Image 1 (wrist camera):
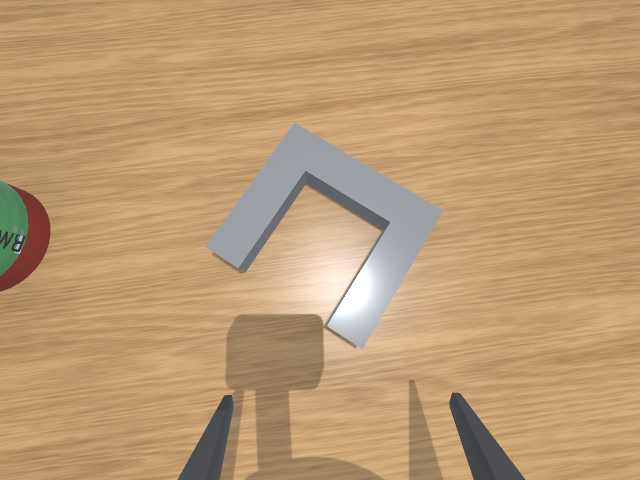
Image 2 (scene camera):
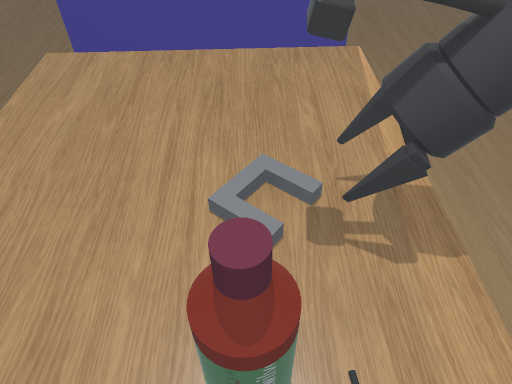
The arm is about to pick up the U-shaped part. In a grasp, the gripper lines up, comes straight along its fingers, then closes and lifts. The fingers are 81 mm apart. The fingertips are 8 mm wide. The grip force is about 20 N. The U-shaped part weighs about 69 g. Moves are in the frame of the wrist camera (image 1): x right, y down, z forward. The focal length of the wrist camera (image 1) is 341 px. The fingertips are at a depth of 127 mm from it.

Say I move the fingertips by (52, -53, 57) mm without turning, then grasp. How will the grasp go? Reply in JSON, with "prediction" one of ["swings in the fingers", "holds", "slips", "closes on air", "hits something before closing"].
{"prediction": "hits something before closing"}
